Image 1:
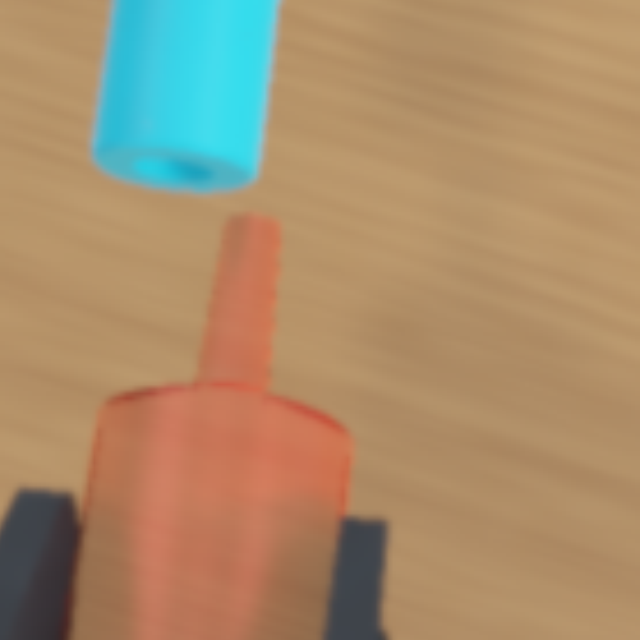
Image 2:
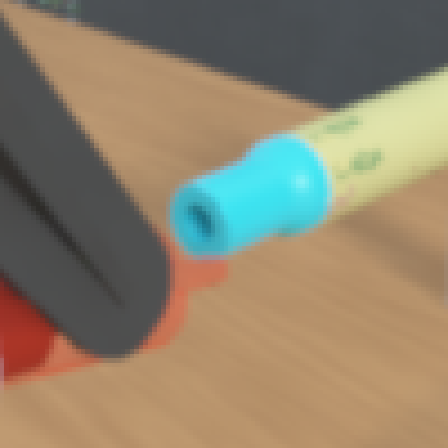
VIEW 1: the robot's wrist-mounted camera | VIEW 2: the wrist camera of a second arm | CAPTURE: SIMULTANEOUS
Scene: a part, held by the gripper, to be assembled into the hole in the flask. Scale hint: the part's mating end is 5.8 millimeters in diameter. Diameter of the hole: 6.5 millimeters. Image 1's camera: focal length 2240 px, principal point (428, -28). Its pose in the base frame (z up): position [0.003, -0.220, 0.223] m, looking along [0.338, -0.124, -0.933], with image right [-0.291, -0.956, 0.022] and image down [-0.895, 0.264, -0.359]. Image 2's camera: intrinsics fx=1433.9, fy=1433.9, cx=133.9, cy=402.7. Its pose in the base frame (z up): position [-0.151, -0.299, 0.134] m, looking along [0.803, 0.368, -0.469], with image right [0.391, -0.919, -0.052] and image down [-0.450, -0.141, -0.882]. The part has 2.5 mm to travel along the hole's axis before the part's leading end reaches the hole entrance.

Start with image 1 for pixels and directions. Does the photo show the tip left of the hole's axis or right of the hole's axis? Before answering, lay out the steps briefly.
Tip at (253, 225), hole at (173, 170)
Gap along the axis ≈ 2.5 mm
Pushed straight in, it lands at (256, 195)
Its miss has a component of 85.5 px right
Scale that way ≈ 12.34 px/mm
Offset = 85.5 / 12.34 = 6.9 mm
So: right

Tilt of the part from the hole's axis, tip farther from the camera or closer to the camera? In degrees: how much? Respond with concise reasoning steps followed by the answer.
If it were straight, the part would be seen about 76° from end-on
It's seen about 66° from end-on
Its rear end leans 76 - 66 = 10° closer to the camera, so its tip points farther from the camera
So: farther, 10°

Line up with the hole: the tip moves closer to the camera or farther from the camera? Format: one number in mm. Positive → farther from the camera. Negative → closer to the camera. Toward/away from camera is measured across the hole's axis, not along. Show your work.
Image 1: tip at (253, 225), hole at (173, 170)
Image 2: tip at (217, 268), hole at (198, 224)
Let g be the gap along the axis, d the offset away from image 1's camera, and s the offset to the right in image 1
s ≈ 6.9 mm
In image 1 it looks 3.7 mm out along the axis: 0.96 g + 0.27 d - 0.01 s = 3.7
In image 2 it looks 7.8 mm across the axis (down is positive): 0.82 d + 0.57 s = 7.8
Solving: g = 2.6 mm, d = 4.7 mm
So: -4.7
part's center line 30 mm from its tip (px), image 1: (204, 588)
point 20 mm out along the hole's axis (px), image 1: (141, 419)
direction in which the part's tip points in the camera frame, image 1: [0.08, -0.85, 0.52]
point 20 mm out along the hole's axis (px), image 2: (111, 261)
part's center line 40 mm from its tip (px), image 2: (31, 308)
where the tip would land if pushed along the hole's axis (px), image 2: (228, 263)

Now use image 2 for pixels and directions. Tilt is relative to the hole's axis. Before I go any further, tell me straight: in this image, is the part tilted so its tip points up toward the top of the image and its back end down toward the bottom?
No

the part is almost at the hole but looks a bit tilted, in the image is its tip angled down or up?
its tip is angled down.
